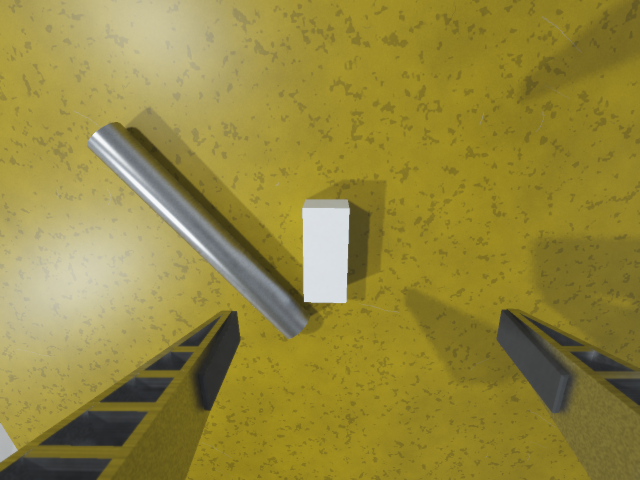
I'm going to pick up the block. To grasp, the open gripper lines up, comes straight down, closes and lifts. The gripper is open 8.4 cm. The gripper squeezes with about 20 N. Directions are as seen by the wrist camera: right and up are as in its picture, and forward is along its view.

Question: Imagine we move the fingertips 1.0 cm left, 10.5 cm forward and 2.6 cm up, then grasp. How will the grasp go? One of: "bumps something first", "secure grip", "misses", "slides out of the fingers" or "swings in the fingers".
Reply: misses

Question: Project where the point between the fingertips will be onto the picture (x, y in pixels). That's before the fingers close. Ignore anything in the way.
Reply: (328, 243)

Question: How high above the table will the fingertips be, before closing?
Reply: 3.5 cm

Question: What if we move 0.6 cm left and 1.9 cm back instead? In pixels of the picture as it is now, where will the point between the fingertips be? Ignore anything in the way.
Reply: (353, 342)

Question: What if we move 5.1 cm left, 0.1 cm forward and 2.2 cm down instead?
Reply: (211, 389)

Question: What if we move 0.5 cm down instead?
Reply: (366, 339)

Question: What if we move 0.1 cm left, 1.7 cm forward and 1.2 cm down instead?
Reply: (356, 343)

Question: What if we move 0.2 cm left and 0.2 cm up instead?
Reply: (359, 319)

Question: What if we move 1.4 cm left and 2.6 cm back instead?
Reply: (323, 351)

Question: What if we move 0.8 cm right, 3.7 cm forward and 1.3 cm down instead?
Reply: (372, 332)

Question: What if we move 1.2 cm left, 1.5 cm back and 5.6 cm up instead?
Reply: (331, 139)
